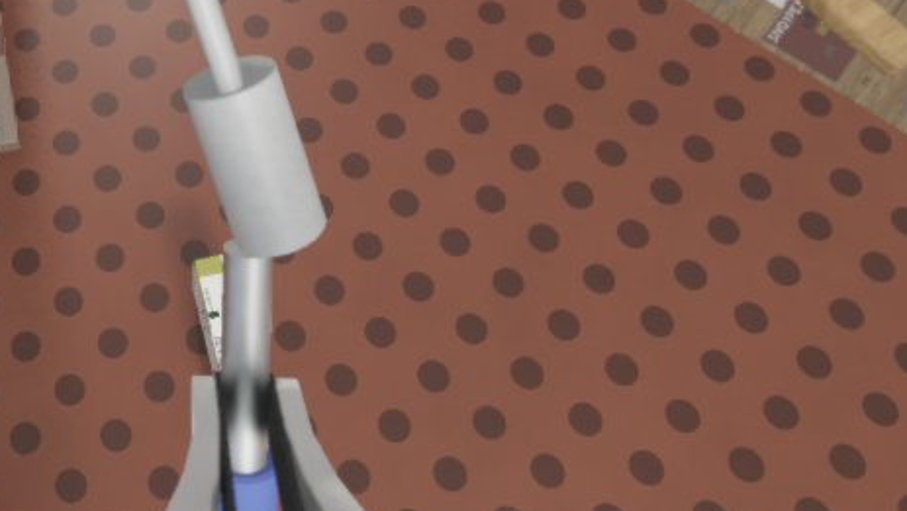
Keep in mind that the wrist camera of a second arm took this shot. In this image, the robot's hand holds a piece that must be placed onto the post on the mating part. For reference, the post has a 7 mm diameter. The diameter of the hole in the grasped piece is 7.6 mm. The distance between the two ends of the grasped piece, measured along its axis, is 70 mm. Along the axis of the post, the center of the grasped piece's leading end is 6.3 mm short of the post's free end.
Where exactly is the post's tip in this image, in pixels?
[248, 248]
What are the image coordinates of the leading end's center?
[281, 231]
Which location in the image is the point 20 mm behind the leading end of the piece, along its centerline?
[235, 97]
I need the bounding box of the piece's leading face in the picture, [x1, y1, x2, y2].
[236, 207, 326, 258]
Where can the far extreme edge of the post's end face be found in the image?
[248, 238]
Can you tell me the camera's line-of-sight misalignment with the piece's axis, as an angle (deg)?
61
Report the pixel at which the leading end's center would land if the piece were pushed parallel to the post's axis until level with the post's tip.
[279, 276]
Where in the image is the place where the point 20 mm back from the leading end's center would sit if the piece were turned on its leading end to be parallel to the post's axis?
[286, 84]
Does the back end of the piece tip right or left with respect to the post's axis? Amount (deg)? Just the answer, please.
18 deg left
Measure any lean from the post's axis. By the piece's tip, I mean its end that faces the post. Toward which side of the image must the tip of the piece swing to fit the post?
Left
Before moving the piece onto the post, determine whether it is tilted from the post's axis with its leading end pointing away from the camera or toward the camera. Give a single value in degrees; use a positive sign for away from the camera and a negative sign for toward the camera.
+8
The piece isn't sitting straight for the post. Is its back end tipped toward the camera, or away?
Toward
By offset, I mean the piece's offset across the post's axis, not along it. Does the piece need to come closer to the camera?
No.
